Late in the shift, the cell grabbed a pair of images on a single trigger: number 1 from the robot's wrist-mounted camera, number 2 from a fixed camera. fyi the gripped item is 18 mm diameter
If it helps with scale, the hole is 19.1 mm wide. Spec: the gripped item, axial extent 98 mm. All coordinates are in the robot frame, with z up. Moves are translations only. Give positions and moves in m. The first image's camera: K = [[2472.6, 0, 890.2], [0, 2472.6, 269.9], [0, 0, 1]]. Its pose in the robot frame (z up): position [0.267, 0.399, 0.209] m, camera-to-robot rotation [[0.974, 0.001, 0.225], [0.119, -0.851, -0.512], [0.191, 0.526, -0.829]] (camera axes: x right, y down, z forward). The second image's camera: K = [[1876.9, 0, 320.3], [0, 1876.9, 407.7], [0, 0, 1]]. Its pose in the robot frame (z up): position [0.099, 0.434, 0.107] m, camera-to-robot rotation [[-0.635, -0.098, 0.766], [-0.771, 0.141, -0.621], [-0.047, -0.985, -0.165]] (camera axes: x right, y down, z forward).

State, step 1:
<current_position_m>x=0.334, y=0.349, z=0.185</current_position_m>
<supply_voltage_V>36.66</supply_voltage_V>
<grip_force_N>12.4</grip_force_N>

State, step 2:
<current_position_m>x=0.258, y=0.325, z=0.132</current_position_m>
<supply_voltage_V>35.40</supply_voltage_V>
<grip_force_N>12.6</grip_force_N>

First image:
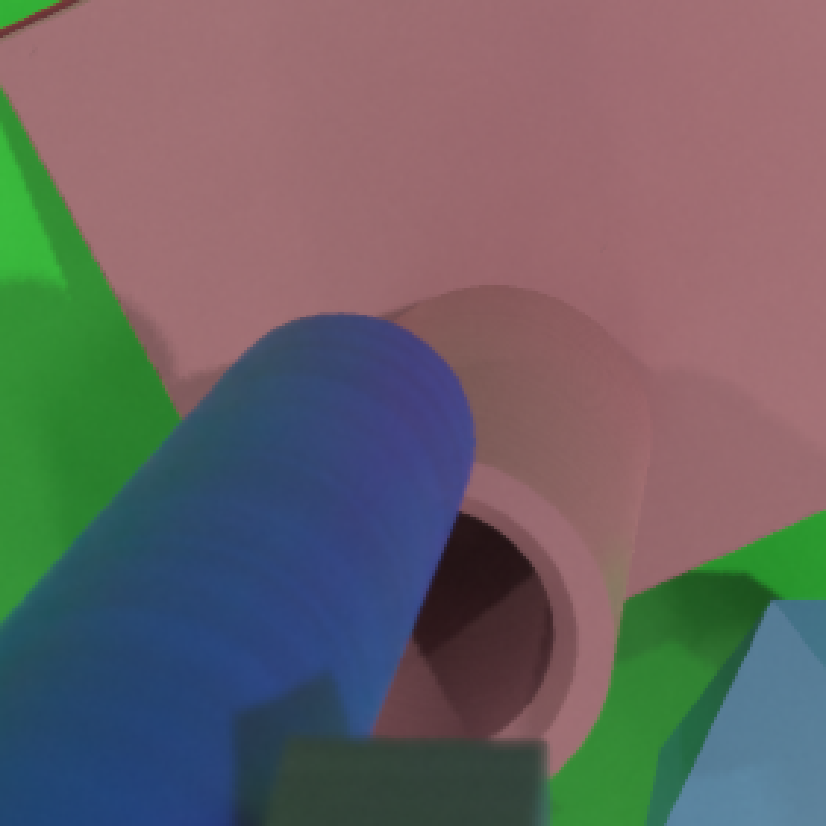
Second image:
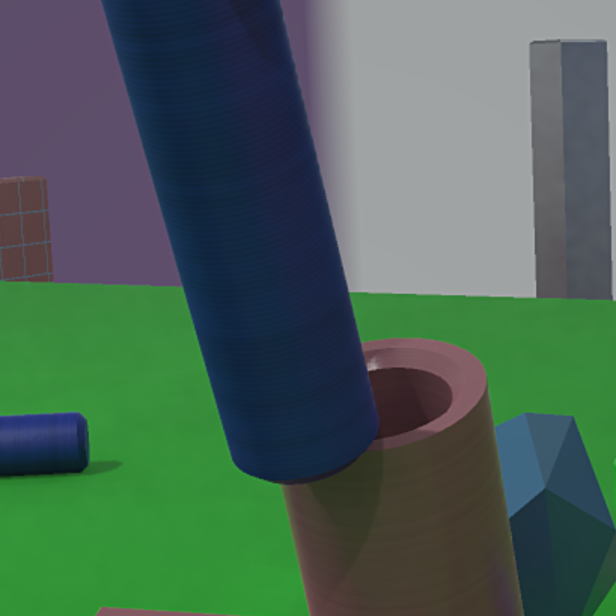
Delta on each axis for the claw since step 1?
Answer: x=-0.076, y=-0.024, z=-0.053

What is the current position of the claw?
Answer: x=0.258, y=0.325, z=0.132

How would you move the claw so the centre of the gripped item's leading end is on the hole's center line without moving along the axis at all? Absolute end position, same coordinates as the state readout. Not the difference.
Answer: x=0.263, y=0.311, z=0.138
